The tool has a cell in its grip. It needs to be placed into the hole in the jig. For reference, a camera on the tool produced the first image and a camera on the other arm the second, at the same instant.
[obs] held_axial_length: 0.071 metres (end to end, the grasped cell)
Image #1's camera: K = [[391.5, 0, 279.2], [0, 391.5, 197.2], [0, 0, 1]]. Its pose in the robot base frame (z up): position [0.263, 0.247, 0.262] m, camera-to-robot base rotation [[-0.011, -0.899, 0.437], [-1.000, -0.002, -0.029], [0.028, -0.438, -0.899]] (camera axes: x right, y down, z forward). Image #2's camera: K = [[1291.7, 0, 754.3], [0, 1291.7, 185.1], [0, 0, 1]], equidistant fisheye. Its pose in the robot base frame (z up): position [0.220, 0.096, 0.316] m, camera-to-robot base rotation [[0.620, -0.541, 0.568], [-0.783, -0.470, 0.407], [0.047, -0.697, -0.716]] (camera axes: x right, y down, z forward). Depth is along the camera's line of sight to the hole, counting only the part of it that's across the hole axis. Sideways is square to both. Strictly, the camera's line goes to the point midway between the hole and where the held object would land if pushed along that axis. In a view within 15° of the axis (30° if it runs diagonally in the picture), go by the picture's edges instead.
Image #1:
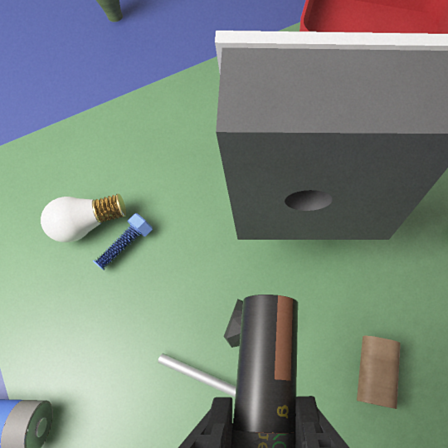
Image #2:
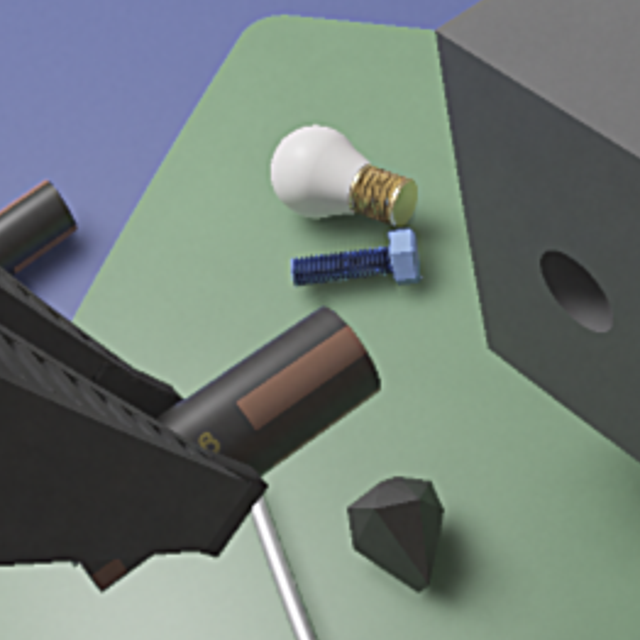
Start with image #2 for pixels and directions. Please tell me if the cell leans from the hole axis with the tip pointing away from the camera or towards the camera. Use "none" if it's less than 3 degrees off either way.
none
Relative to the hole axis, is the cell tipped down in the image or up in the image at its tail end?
Up
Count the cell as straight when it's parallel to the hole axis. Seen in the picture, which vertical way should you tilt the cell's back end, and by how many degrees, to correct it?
Down, 4°
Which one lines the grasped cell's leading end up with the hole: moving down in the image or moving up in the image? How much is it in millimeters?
20.5 mm down
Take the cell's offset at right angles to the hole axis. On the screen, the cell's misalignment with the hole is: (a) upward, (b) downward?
(a) upward
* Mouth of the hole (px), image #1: (308, 200)
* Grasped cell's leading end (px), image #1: (270, 300)
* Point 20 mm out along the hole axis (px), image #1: (310, 242)
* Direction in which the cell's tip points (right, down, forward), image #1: [0.04, -0.88, 0.47]
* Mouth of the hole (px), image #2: (576, 291)
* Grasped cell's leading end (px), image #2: (350, 349)
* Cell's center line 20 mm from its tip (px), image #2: (272, 403)
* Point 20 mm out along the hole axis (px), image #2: (510, 346)
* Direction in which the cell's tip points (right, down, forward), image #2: [0.66, -0.49, 0.57]
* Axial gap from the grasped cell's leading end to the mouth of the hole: 47.4 mm
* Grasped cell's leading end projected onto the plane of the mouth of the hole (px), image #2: (515, 218)
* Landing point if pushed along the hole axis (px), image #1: (270, 190)
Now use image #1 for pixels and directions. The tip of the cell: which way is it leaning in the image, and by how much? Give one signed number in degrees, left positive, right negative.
-3°
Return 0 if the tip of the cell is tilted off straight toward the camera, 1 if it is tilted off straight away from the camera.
1
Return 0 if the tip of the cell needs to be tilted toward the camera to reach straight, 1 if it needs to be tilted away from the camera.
0
